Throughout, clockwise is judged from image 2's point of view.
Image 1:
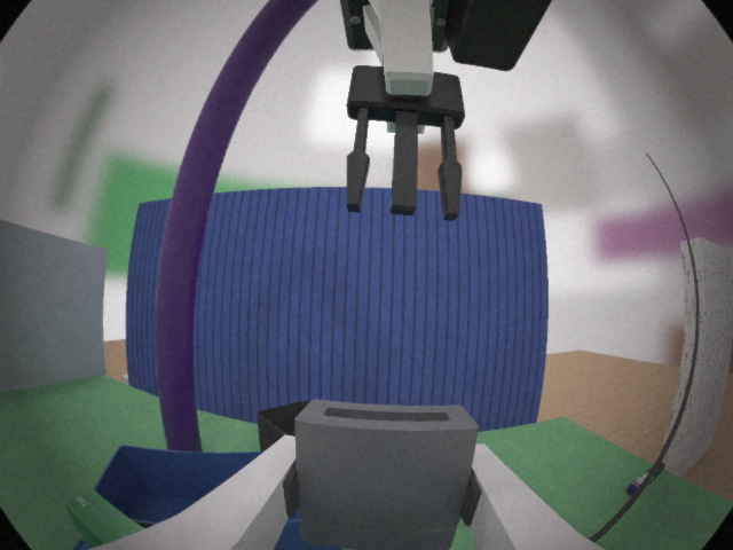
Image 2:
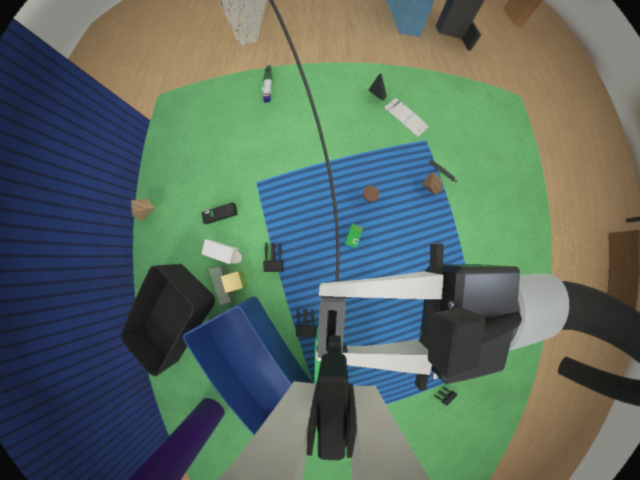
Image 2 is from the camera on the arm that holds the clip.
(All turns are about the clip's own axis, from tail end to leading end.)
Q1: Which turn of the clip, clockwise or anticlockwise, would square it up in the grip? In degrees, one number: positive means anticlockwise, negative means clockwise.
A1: -3

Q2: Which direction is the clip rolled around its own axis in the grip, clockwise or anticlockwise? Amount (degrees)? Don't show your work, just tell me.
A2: 3° anticlockwise
